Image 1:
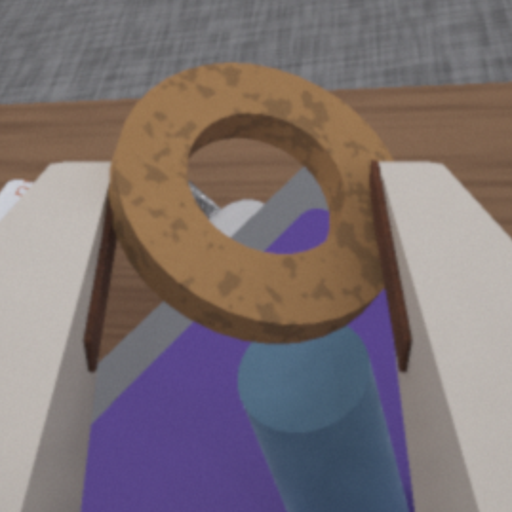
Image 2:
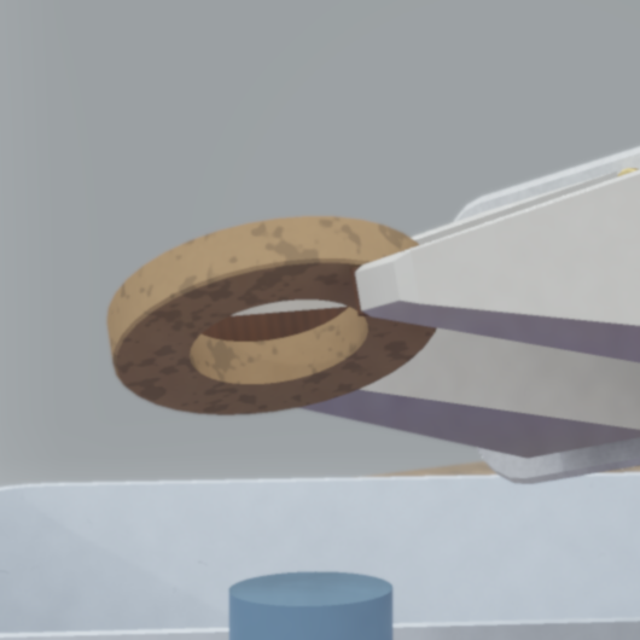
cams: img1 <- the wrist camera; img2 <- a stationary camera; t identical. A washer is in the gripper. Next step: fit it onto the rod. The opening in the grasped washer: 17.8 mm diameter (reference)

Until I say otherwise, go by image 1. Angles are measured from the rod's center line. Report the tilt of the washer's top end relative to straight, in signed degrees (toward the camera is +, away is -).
+21°
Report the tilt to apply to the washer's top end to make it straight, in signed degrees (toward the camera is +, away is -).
-21°
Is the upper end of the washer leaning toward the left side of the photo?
No
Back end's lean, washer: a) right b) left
a
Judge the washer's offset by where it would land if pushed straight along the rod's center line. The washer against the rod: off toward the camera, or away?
away
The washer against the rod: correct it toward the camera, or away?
toward the camera
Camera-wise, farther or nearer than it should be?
Farther
